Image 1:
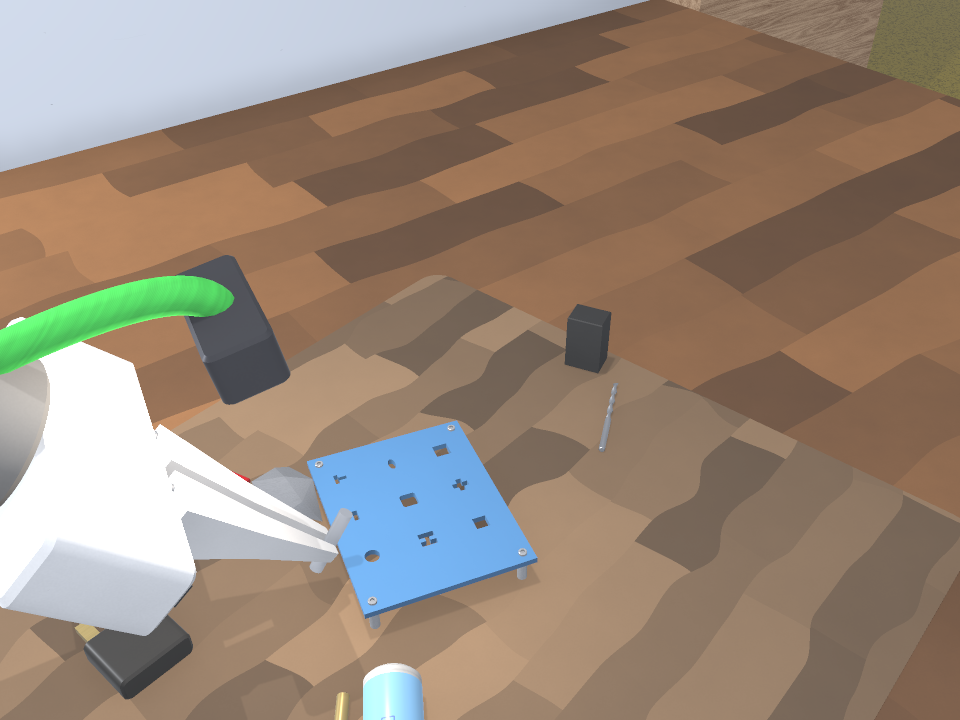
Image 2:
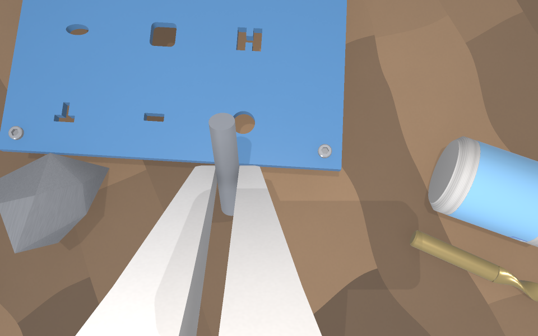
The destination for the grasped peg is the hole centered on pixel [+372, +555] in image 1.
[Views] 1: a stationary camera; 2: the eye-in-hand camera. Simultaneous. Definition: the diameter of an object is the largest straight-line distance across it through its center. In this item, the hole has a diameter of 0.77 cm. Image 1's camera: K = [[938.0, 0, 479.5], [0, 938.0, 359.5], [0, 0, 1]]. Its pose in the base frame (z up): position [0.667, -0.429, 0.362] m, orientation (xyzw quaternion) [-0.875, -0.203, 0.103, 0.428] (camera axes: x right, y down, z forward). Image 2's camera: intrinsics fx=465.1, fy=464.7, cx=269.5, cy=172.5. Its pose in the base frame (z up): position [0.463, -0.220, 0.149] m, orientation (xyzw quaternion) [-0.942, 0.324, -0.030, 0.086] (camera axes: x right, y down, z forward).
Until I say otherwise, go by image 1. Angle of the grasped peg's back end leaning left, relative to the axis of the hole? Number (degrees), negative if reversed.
-31
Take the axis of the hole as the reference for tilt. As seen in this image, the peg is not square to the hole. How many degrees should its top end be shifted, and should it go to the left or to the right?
31 degrees, to the left
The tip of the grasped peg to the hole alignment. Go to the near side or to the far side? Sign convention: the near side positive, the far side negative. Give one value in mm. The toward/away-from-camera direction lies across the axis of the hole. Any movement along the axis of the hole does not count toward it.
-3.3
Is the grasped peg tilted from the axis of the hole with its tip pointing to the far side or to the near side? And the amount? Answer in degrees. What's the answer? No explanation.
Near side, 9°
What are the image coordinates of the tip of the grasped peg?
(315, 568)
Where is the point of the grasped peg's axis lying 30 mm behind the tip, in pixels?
(341, 520)
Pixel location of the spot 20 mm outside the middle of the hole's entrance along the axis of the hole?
(369, 528)
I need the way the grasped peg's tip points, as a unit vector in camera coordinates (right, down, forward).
[-0.46, 0.82, 0.33]
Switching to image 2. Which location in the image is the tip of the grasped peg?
(232, 207)
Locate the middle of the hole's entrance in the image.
(243, 122)
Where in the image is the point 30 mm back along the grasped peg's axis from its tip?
(223, 135)
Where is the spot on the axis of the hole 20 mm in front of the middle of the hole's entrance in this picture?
(239, 101)
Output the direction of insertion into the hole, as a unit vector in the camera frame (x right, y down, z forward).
[0.00, 0.18, 0.98]
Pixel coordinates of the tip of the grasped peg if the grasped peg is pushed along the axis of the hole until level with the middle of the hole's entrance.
(232, 207)
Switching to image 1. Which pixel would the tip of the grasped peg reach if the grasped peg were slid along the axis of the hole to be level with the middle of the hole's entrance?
(316, 571)
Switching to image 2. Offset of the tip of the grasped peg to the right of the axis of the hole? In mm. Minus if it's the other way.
-3.0
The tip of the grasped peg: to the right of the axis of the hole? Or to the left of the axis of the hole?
Left
